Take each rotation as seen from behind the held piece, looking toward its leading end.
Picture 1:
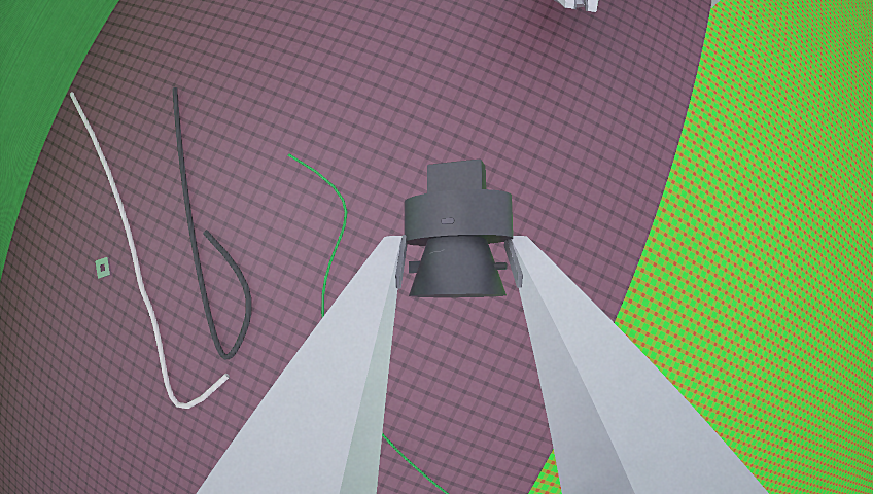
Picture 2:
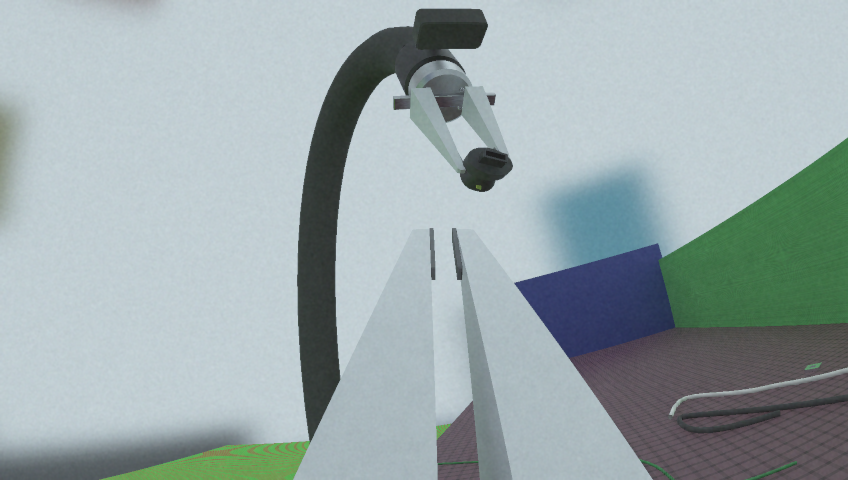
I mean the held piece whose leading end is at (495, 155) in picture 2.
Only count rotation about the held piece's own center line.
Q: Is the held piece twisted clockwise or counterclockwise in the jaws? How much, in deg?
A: 18° counterclockwise
